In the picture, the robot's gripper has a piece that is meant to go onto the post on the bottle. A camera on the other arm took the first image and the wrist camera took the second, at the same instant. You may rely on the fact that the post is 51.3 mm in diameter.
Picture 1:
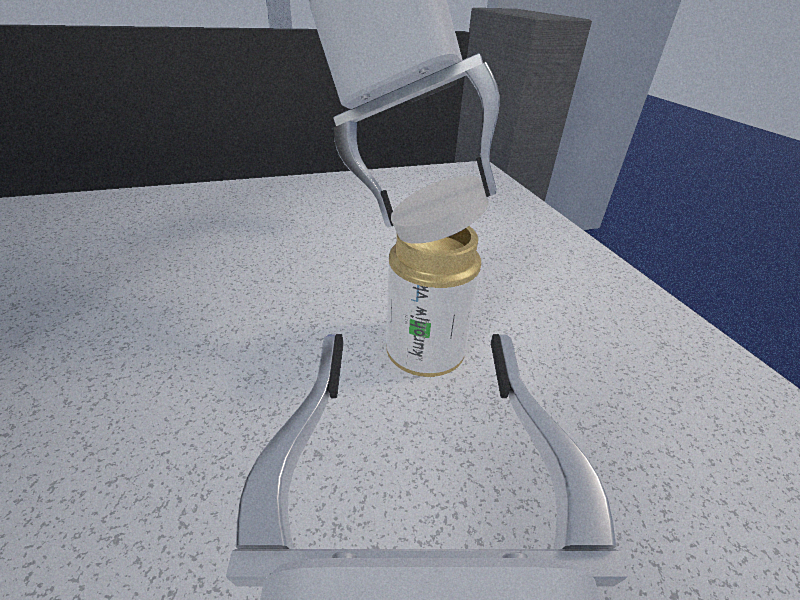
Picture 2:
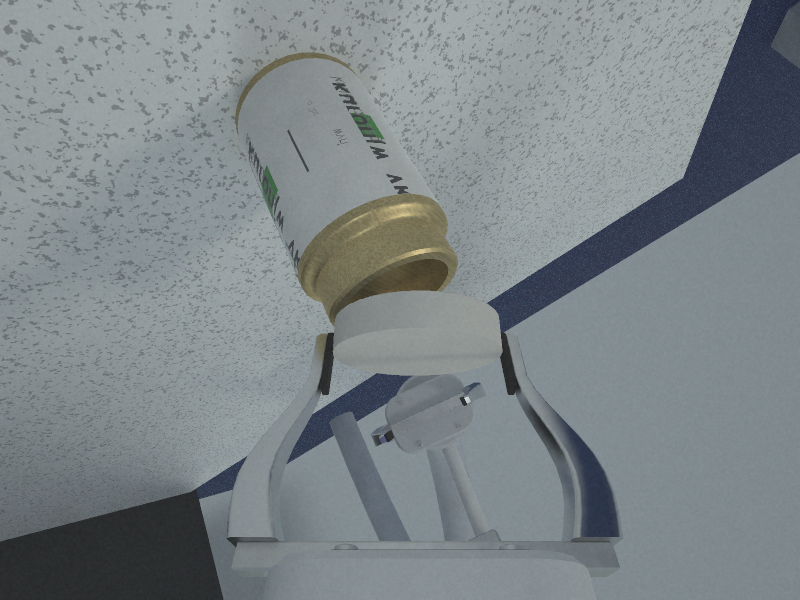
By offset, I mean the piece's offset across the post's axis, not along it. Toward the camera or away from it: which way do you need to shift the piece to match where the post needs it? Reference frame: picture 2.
Toward
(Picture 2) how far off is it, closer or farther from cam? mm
farther, 2.2 mm
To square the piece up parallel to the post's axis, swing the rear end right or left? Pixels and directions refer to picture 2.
Right
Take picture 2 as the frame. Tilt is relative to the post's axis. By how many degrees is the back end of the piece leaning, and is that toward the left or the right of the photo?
25°, toward the left.
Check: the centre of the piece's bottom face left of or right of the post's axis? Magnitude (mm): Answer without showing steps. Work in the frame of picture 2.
1.4 mm right
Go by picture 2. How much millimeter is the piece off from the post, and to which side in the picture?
1.4 mm to the right
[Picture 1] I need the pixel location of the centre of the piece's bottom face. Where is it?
(442, 216)
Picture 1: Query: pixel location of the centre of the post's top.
(437, 233)
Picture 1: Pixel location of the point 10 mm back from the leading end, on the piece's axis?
(436, 202)
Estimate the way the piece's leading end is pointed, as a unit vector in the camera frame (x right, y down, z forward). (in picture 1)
[0.39, 0.77, 0.51]
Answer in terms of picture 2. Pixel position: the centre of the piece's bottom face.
(416, 324)
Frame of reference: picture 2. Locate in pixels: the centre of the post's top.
(396, 295)
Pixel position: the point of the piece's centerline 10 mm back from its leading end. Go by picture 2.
(417, 351)
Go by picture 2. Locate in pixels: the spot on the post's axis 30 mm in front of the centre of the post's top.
(435, 368)
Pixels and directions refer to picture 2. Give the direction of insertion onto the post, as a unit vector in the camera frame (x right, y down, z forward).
[-0.43, -0.82, 0.38]
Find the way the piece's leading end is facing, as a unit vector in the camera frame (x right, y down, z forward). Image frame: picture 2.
[0.00, -0.92, 0.40]
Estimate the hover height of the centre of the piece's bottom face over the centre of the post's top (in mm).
12.4
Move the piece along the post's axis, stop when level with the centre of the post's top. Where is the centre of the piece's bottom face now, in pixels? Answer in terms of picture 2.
(401, 295)
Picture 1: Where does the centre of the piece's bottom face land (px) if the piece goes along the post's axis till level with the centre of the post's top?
(440, 235)
